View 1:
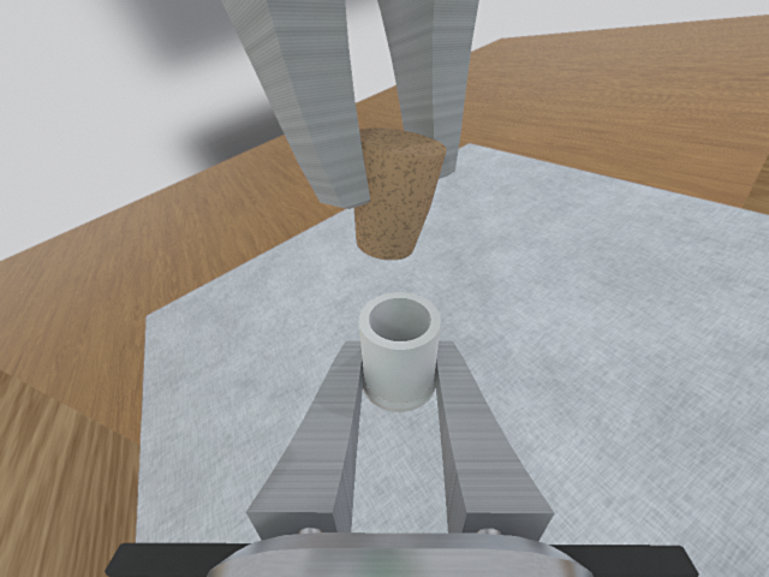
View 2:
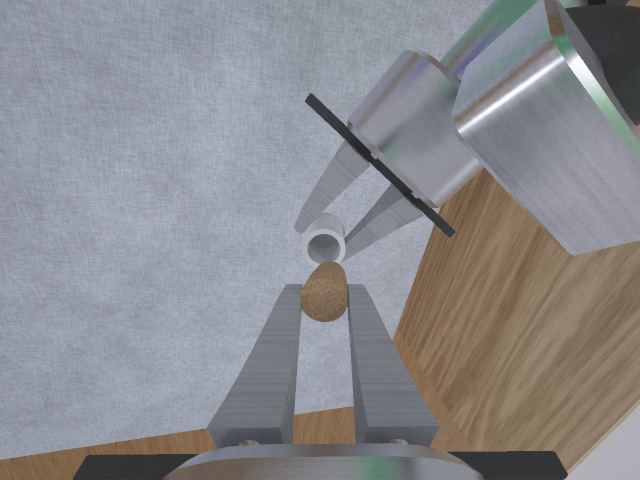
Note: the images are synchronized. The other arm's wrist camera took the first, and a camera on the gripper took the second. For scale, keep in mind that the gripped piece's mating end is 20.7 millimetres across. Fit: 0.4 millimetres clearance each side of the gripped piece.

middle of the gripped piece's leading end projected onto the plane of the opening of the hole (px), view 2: (329, 253)
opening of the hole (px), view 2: (323, 249)

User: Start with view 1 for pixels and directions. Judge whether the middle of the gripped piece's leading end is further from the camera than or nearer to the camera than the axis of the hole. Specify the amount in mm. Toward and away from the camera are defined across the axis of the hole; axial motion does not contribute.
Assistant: 0.3 mm nearer
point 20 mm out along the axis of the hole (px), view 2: (323, 263)
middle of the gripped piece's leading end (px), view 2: (330, 275)
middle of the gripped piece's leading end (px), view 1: (385, 244)
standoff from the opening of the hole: 29.7 mm

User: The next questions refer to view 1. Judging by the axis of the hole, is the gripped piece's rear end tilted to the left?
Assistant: no

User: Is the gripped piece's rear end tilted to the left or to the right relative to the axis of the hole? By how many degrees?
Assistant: 9° right
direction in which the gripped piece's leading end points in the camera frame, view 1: [-0.15, 0.79, 0.60]
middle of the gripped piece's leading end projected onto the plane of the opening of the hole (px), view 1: (386, 318)
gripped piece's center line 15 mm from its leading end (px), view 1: (392, 194)
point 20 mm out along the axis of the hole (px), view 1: (400, 271)
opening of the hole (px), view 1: (399, 318)
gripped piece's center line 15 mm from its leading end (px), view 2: (326, 287)

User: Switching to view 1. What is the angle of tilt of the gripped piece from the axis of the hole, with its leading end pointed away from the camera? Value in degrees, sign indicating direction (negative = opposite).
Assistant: -1

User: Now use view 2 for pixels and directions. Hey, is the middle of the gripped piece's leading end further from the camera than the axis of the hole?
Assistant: yes

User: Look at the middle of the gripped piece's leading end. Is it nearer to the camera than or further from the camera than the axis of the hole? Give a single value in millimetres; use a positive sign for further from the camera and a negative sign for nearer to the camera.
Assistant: 2.7
